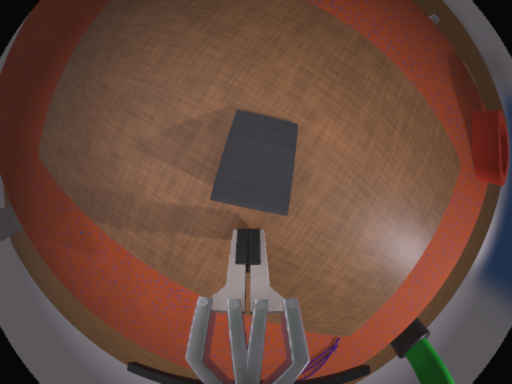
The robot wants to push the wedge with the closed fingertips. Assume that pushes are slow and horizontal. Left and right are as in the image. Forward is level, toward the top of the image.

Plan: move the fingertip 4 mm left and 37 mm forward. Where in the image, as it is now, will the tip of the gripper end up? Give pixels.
(240, 178)

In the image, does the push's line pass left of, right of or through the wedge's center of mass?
Left of it

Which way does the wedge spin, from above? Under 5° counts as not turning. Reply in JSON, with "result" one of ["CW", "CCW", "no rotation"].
{"result": "CW"}
